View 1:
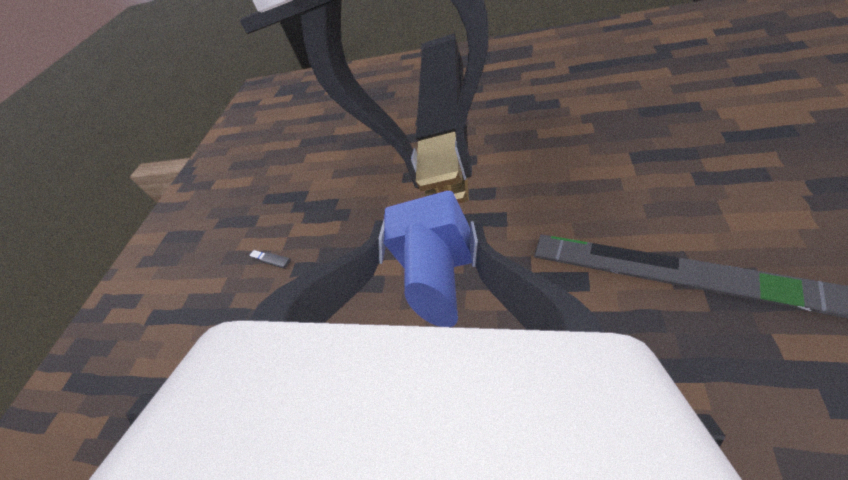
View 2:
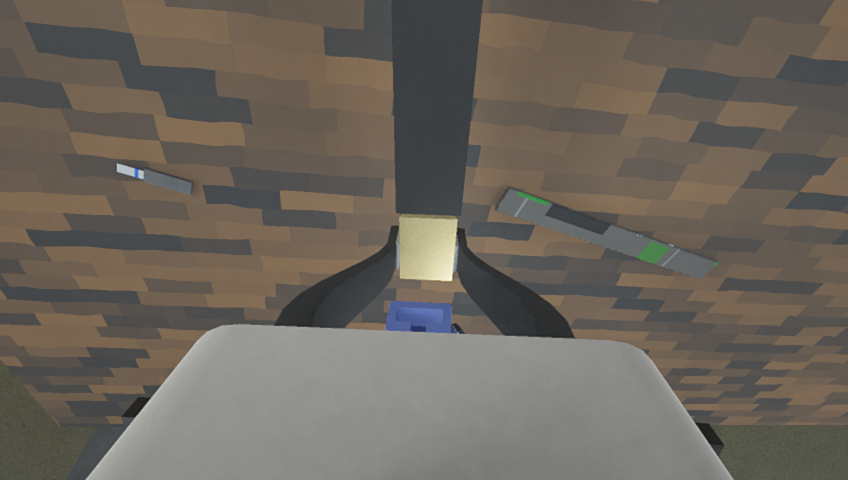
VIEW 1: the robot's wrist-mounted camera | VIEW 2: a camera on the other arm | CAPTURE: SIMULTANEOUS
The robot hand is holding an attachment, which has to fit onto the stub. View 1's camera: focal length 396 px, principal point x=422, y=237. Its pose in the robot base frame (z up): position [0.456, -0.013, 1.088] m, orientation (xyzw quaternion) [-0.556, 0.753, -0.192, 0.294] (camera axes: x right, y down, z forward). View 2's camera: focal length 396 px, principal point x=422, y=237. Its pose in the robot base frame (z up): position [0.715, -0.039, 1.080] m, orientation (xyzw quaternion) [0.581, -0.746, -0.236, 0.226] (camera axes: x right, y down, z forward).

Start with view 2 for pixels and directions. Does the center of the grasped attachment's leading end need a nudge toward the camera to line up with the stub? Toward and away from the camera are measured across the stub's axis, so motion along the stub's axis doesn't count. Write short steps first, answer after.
View 2: leading end at x=418, y=327, stub at x=426, y=265
View 1: leading end at x=429, y=220, stub at x=442, y=194
Let g be the gap along the axis, d the offset away from view 2's camera, and s the offset to the right in view 2
s ≈ -2.7 mm
In view 2 it looks 28.2 mm out along the axis: 0.74 g - 0.67 d - 0.01 s = 28.2
In view 1 it looks 11.1 mm out along the axis: 0.71 g + 0.68 d - 0.2 s = 11.1
Solving: g = 26.8 mm, d = -12.5 mm
Answer: no
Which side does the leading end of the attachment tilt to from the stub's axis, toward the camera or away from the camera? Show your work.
Leading end at x=418, y=327
10 mm back along its center line: x=418, y=340
If it were straight, that would be at x=417, y=341
The difference has a component of 1.1 px away from the camera
At about 1.73 px/mm, that's 1.1 / 1.73 = 0.6 mm
Its tail end leans asin(0.6 / 10) = 3° that way, so its leading end points toward the camera
Answer: toward
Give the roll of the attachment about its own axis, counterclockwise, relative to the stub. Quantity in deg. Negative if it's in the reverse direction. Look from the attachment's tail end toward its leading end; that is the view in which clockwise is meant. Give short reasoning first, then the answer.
Across its leading end, its midline runs from x=385, y=325 to x=451, y=329
Matched to the stub, that would run from x=385, y=326 to x=451, y=328
So it's rolled about 2° counterclockwise
Answer: 2
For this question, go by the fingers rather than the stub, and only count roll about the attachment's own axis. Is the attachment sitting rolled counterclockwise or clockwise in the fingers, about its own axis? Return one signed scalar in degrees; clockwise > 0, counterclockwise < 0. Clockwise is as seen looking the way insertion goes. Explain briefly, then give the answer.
Across its leading end, its midline runs from x=385, y=325 to x=451, y=329
Square in the fingers, that would run from x=386, y=335 to x=449, y=319
So it's rolled about 21° counterclockwise
Answer: -21
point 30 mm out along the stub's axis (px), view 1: x=443, y=241
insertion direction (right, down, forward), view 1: [0.03, -0.78, 0.63]
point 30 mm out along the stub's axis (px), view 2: x=424, y=311
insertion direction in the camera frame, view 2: [0.02, -0.79, -0.61]
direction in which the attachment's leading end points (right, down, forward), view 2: [-0.01, -0.75, -0.66]
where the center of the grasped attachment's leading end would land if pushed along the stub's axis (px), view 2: x=419, y=285
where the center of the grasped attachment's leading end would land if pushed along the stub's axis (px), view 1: x=430, y=177
